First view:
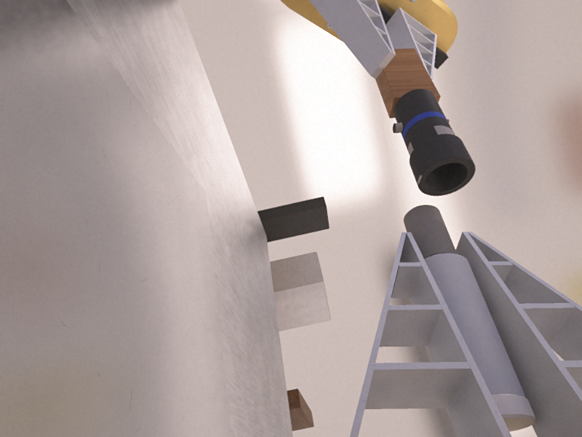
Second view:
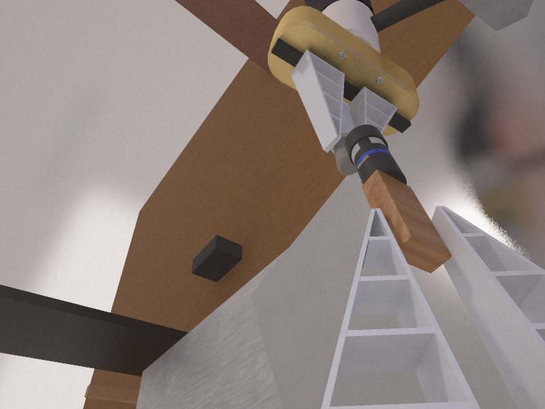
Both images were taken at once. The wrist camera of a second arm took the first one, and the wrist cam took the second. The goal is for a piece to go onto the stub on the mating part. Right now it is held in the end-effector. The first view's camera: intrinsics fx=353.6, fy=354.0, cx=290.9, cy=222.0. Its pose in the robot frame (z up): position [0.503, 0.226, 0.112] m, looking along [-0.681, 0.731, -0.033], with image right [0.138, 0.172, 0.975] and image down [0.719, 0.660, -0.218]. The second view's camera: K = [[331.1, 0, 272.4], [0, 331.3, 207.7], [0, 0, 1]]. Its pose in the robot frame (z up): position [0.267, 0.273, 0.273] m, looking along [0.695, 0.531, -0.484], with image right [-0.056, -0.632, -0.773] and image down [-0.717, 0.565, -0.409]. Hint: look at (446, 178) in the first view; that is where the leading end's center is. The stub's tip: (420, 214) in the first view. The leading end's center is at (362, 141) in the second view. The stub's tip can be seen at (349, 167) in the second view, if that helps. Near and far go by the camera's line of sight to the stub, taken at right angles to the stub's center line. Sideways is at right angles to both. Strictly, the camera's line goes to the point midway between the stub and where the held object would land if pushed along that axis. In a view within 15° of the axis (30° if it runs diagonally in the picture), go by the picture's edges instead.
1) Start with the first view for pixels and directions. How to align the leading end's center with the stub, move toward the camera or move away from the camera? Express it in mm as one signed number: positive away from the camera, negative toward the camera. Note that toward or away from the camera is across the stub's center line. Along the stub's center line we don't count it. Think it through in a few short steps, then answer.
The first view: leading end at (446, 178), stub at (420, 214)
The second view: leading end at (362, 141), stub at (349, 167)
Let g be the gap along the axis, d the offset away from the first view's camera, and s the offset to the right in the first view
s ≈ 12.8 mm
In the first view it looks 9.4 mm out along the axis: 0.77 g - 0.64 d + 0.04 s = 9.4
In the second view it looks 9.8 mm across the axis (right is positive): -0.98 d - 0.19 s = 9.8
Solving: g = 1.2 mm, d = -12.5 mm
Answer: 12.5

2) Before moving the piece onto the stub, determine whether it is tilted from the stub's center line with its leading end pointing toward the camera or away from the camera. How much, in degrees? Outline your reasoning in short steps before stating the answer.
Leading end at (446, 178)
50 mm back along its center line: (409, 97)
If it were straight, that would be at (412, 104)
The difference has a component of 7.9 px toward the camera
At about 1.91 px/mm, that's 7.9 / 1.91 = 4.1 mm
Its rear end leans asin(4.1 / 50) = 5° that way, so its leading end points away from the camera
Answer: Away, 5°

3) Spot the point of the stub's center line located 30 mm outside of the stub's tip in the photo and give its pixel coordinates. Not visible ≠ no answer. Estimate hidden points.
(403, 165)

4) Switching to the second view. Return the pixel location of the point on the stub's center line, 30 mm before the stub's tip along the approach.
(357, 200)

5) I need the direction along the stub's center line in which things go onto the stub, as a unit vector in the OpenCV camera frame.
[0.04, -0.66, 0.75]

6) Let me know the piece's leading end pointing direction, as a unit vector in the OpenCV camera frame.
[-0.03, -0.62, 0.78]

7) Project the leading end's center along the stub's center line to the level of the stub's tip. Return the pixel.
(362, 140)

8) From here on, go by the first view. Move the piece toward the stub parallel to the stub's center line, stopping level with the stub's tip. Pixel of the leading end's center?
(447, 180)
